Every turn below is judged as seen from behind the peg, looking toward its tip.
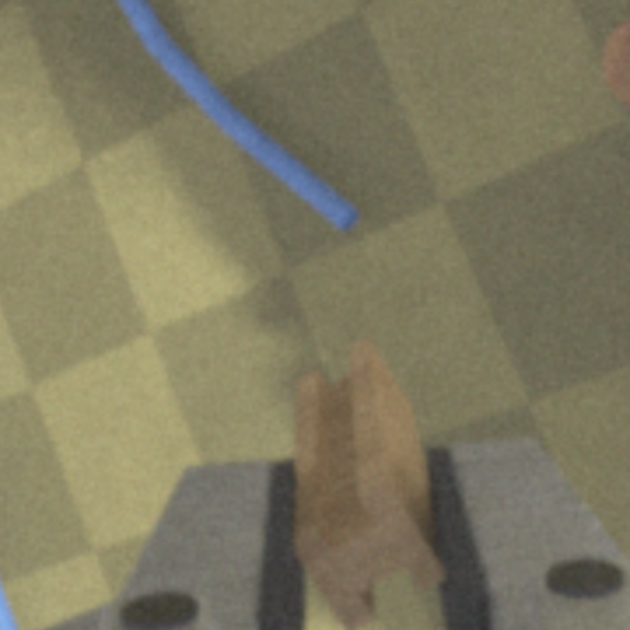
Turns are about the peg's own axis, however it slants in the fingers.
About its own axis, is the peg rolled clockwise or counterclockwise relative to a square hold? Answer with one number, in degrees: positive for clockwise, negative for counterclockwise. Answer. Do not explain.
-27

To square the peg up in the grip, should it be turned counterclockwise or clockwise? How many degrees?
Clockwise, 27 deg
